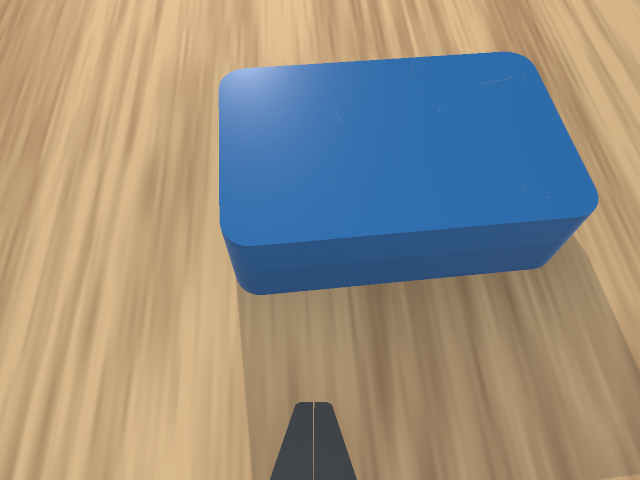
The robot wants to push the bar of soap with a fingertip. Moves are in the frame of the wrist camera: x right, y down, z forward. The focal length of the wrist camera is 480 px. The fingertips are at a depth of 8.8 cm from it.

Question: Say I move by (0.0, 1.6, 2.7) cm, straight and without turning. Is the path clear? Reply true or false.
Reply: false

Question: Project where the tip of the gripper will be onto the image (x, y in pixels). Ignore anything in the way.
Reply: (313, 437)

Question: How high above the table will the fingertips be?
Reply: -1.8 cm

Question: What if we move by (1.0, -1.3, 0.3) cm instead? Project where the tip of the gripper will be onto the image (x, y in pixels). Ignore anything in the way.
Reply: (364, 337)

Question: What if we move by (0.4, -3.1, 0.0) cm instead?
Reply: (337, 239)

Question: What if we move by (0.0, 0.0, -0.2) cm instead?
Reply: (313, 415)

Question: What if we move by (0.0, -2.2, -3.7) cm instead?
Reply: (309, 324)
